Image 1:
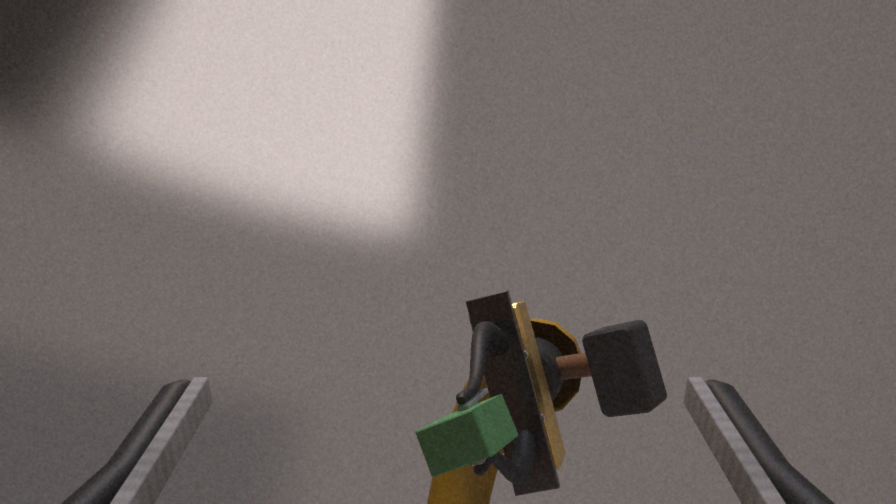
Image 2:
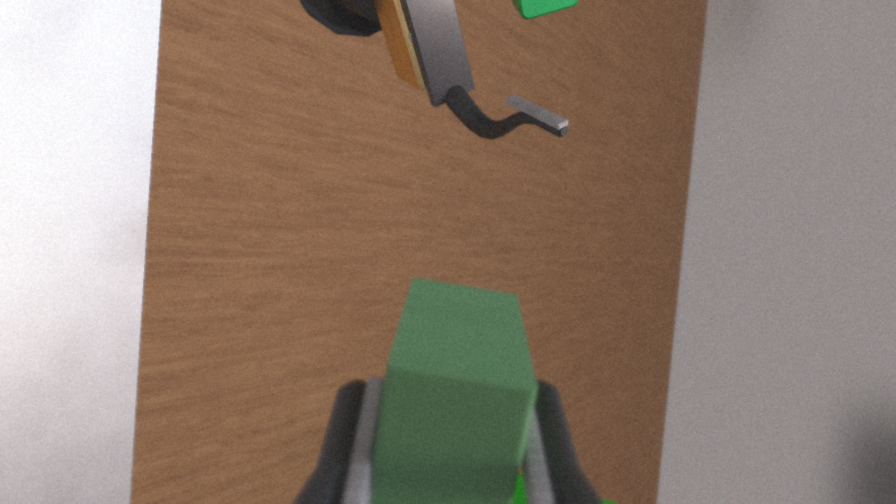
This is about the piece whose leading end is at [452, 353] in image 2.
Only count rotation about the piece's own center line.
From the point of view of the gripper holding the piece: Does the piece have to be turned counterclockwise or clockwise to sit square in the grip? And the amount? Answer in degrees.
counterclockwise, 9°

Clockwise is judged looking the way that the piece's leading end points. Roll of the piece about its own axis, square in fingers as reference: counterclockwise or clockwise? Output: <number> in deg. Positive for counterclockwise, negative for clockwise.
-9

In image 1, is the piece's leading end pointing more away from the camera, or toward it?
toward

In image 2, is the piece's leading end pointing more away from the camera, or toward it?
away
